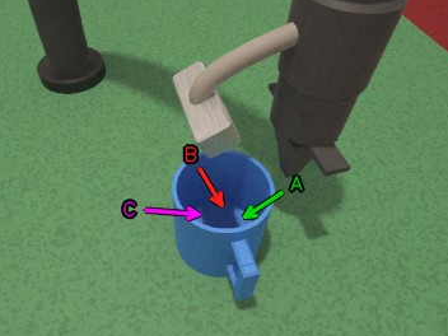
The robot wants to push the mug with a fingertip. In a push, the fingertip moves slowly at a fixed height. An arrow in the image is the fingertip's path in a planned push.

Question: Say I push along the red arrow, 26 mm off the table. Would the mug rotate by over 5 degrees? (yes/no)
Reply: yes
